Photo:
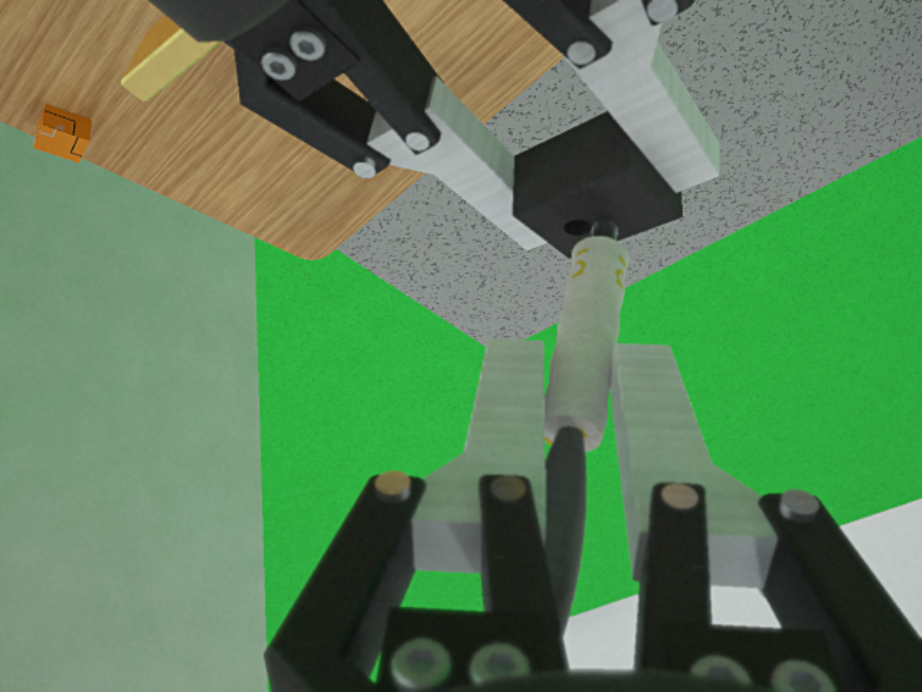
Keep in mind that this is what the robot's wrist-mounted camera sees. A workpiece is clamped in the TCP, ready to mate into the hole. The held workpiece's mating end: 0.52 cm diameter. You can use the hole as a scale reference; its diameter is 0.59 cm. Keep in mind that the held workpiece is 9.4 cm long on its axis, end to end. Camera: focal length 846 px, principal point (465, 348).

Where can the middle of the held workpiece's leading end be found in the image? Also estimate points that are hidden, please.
(604, 228)
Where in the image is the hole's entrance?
(577, 227)
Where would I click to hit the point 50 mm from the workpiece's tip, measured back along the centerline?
(572, 424)
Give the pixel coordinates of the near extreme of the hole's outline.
(577, 219)
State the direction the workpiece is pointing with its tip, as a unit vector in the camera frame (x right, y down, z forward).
[0.21, -0.74, 0.64]
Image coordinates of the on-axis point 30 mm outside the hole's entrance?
(577, 359)
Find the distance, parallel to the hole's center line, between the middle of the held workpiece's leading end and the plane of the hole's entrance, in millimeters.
2 mm
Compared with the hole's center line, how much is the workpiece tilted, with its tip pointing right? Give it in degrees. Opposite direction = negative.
7
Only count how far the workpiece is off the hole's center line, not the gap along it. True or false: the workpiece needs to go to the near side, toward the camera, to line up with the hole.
False
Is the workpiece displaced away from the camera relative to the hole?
No
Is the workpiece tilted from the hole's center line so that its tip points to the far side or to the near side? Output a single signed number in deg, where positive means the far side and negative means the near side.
16
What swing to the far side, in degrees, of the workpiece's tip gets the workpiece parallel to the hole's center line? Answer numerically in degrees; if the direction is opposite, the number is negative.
-16
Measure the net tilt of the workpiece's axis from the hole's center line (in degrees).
18°
